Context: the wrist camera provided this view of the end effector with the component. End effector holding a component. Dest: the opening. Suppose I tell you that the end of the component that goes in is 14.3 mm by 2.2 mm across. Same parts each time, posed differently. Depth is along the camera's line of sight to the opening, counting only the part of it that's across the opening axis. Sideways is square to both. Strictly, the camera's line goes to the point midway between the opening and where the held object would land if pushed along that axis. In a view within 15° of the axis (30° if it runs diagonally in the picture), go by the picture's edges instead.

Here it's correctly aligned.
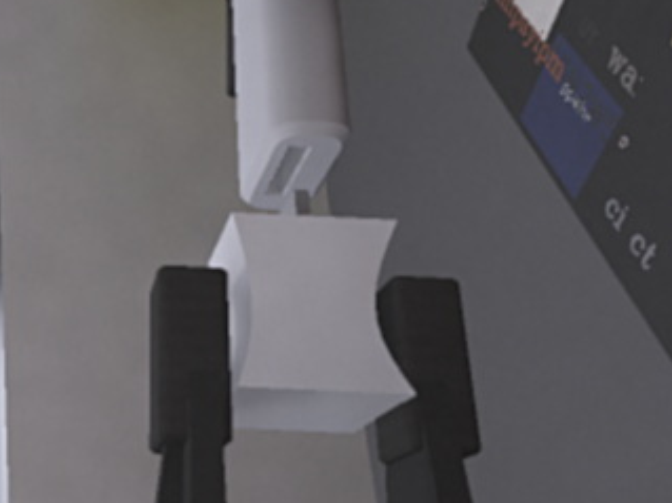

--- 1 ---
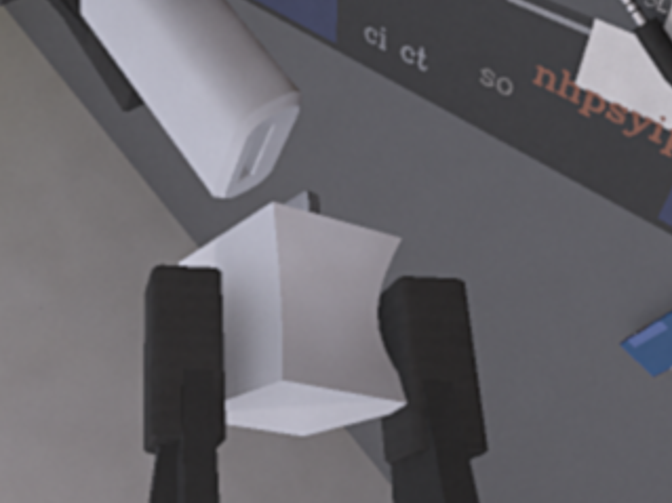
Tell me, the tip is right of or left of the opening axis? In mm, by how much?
1.7 mm left

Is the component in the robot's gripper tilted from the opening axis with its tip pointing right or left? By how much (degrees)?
28.5° right

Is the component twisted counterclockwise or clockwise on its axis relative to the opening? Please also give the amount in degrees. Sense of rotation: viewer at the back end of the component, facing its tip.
23.6° clockwise

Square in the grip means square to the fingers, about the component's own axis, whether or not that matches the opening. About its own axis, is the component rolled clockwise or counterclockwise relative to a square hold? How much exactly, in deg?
23.6° clockwise

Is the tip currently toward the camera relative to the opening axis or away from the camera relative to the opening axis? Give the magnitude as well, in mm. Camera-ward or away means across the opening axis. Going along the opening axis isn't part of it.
2.6 mm toward
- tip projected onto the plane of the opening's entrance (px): (243, 157)
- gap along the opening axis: 11.1 mm

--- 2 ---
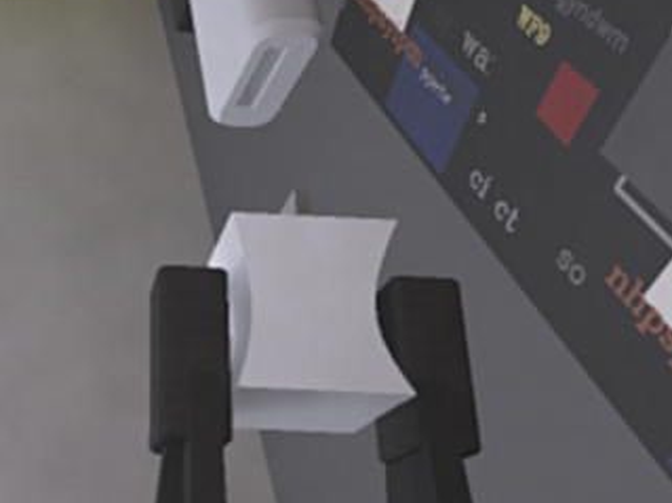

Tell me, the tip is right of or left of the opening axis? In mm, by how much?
0.4 mm right

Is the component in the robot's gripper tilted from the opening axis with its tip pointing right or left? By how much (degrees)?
6.8° right

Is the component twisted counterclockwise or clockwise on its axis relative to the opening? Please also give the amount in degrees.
6.9° counterclockwise

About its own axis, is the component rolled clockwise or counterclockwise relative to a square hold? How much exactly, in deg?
0.0°

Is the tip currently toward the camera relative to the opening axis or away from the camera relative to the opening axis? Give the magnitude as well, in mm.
4.8 mm away
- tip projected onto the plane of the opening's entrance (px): (265, 95)
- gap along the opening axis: 22.0 mm

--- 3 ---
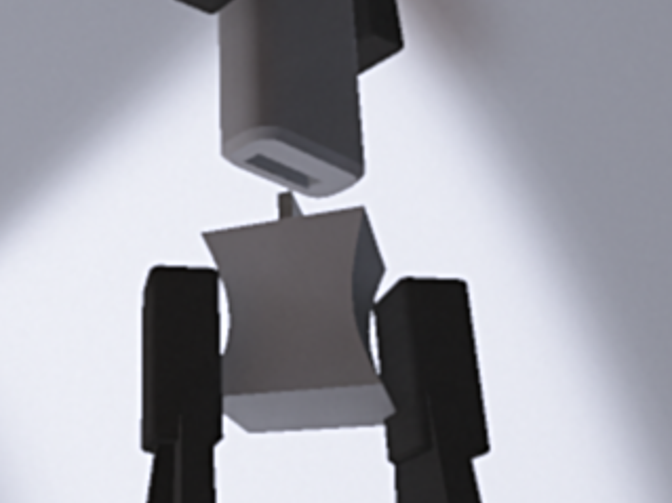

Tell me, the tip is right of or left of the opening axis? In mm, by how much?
1.3 mm right

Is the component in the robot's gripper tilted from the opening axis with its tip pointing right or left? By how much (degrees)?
0.8° left

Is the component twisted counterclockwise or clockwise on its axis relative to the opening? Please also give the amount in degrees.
30.3° clockwise

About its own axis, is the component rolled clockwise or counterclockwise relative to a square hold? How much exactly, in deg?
27.8° counterclockwise

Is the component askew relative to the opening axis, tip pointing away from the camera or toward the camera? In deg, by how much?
0.6° away

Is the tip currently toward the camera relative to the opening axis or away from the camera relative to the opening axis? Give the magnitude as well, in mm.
5.3 mm toward
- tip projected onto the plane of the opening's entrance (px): (291, 155)
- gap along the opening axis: 9.9 mm

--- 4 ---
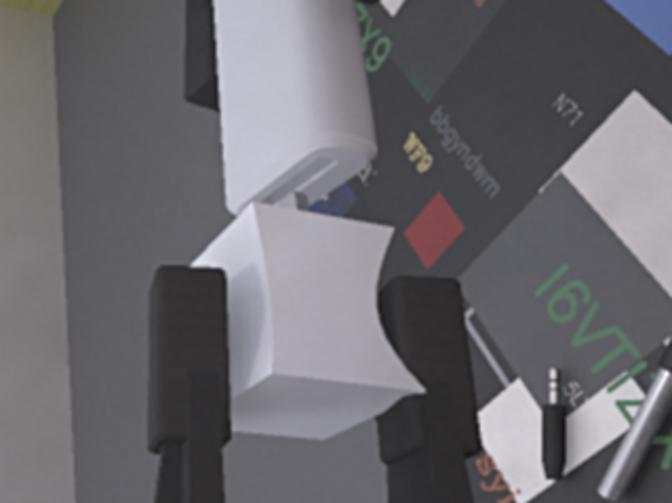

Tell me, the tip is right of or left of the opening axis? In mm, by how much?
3.4 mm left

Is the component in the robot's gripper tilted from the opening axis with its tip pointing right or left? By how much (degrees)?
1.9° left

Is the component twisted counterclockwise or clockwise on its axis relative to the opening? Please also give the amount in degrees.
6.4° counterclockwise

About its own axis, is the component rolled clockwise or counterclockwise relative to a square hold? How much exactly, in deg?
16.3° clockwise

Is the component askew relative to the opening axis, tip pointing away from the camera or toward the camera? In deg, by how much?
1.9° away

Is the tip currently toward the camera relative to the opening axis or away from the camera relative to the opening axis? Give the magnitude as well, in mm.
3.5 mm away
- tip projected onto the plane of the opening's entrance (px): (274, 198)
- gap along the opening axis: 3.0 mm

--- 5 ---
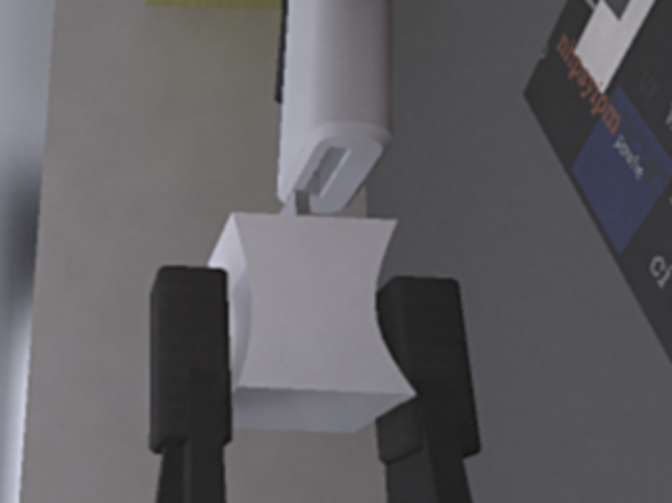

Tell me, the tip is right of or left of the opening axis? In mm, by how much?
5.4 mm left

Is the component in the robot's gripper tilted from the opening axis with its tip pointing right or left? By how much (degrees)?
5.5° left

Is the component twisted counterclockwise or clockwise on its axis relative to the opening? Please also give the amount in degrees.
0.0°

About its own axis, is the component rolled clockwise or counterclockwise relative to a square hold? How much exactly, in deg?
0.0°

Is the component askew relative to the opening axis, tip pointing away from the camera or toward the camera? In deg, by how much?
2.6° toward

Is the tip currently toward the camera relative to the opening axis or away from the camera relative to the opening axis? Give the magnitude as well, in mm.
2.9 mm toward
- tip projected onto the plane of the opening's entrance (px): (291, 164)
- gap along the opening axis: 8.5 mm

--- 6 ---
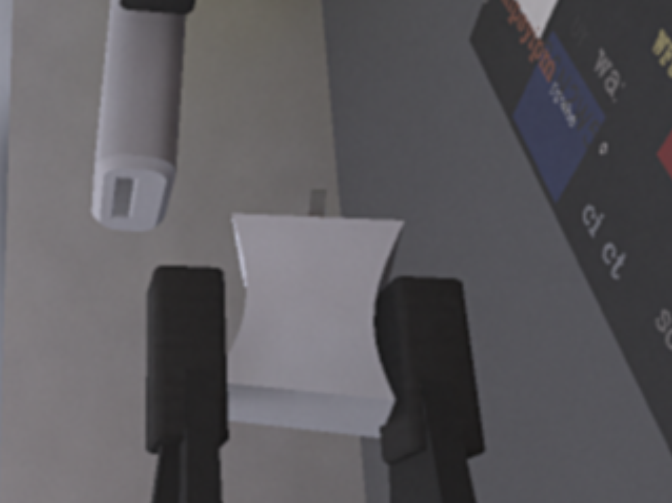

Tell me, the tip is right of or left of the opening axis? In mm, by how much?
31.2 mm right

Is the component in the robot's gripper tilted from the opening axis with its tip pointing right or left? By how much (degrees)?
4.2° right

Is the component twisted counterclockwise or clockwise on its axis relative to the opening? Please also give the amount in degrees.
15.0° counterclockwise

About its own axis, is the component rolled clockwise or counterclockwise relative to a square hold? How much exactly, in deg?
16.3° counterclockwise

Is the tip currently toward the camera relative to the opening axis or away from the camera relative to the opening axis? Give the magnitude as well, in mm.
2.9 mm toward
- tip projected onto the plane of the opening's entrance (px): (318, 195)
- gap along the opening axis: 2.5 mm

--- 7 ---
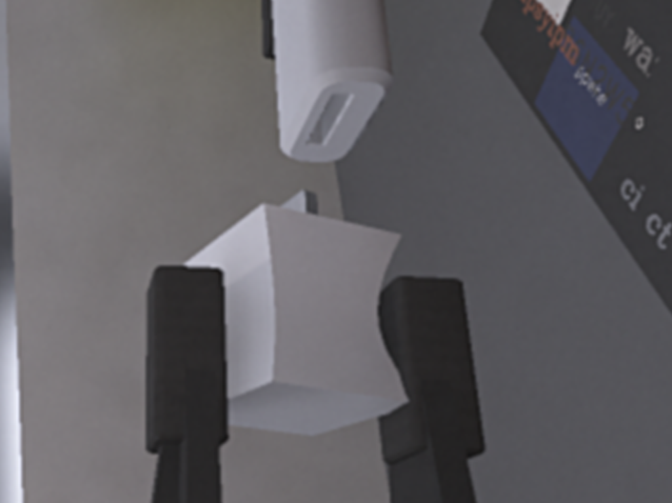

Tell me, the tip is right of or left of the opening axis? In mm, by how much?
7.9 mm left

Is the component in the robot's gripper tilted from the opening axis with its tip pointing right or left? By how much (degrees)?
0.0°

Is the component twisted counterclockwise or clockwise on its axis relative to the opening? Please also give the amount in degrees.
19.3° clockwise

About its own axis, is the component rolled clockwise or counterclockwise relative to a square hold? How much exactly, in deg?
19.0° clockwise

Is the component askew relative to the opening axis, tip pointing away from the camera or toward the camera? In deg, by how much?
0.0°

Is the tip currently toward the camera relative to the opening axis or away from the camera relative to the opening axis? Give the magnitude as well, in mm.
3.4 mm toward
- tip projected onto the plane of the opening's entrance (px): (277, 116)
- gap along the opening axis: 17.4 mm
